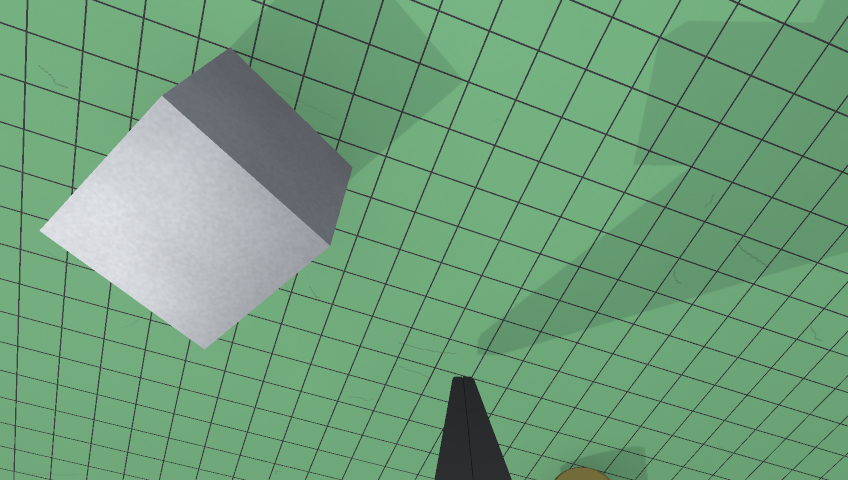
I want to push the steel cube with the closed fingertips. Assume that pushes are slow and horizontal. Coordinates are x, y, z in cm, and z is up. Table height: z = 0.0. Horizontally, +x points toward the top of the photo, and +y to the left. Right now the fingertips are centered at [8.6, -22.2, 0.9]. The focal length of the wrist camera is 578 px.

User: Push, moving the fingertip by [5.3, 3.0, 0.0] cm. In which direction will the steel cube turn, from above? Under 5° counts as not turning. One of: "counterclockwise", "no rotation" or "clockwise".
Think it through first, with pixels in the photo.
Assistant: The push goes from [462, 383] to [318, 182].
In the photo, it goes mostly up.
The center of mass is at [217, 194]. Projected to the push's height, it's at [229, 177].
The push's line passes right of the center of mass.
Pushing up, right of the center of mass, turns it counterclockwise.
Answer: counterclockwise
